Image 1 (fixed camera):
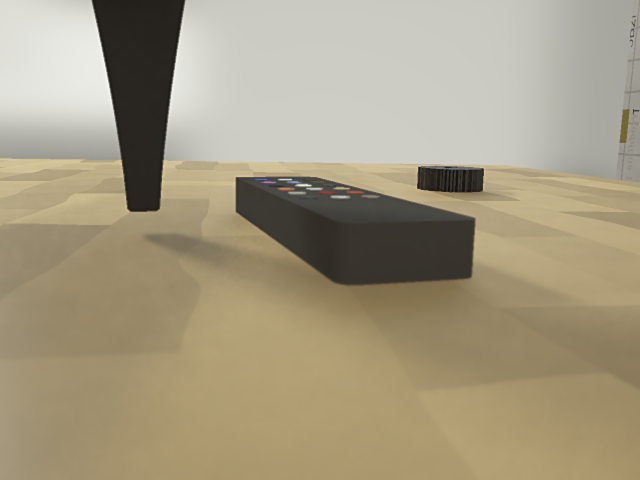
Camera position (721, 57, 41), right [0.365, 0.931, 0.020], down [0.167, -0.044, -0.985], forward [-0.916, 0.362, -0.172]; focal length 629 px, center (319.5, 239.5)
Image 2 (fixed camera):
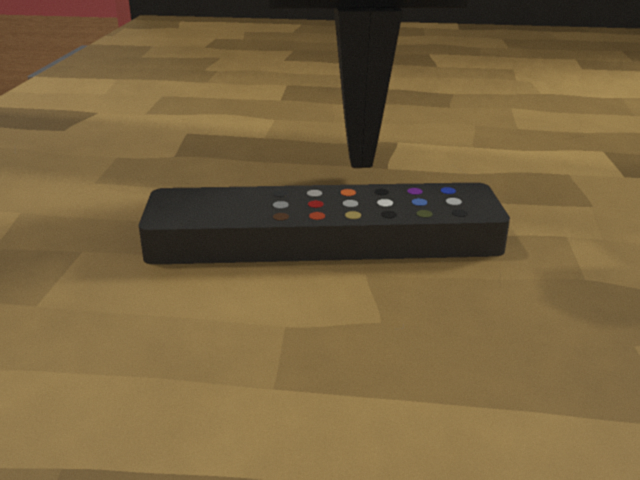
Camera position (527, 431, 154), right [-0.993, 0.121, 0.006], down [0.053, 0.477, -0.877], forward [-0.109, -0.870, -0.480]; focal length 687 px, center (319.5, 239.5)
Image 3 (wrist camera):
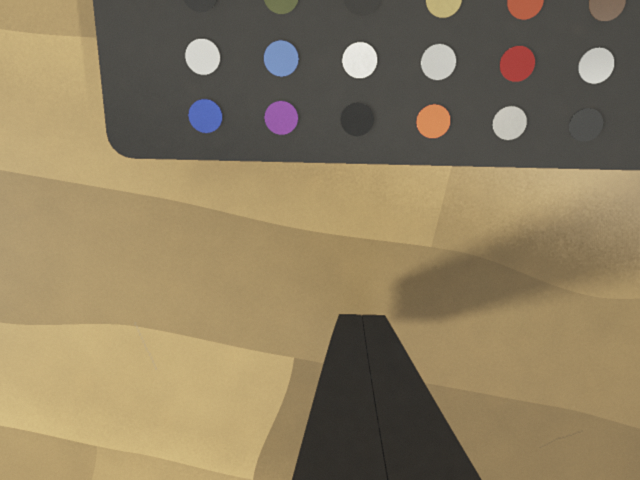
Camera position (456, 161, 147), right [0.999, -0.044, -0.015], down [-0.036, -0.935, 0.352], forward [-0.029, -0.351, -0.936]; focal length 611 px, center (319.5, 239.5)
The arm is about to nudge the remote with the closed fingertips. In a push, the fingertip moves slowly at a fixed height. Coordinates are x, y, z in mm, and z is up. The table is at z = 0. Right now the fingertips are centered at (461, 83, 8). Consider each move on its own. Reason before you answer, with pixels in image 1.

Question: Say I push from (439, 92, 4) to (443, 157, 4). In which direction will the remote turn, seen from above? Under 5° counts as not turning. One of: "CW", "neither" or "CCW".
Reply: Center of mass: (322, 213)
Path: (160, 211) to (301, 209)
Looking along the push, its line passes 48 mm left of the center of mass.
Pushing on the left turns it clockwise.
Answer: CW

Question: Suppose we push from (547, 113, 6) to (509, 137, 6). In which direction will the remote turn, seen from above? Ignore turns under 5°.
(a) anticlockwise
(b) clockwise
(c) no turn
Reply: Center of mass: (322, 213)
Path: (280, 250) to (310, 228)
The line of the push goes through the center of mass.
The fingertip meets that side 62° from head-on, so it slides along it, and the force ends up right of the center of mass.
That turns it counterclockwise.
Answer: a
